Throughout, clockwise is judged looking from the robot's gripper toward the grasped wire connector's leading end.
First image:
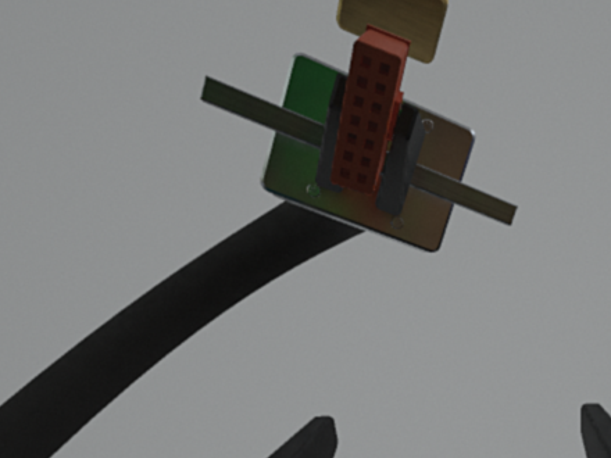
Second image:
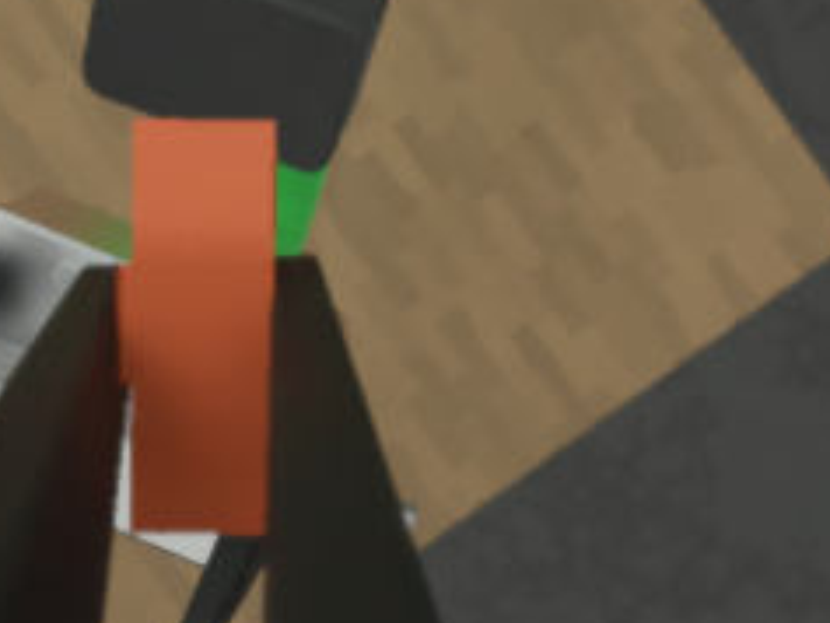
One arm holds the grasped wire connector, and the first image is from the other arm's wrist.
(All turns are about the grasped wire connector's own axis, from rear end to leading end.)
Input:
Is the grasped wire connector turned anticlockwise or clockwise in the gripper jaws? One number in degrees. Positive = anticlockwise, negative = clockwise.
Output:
-4
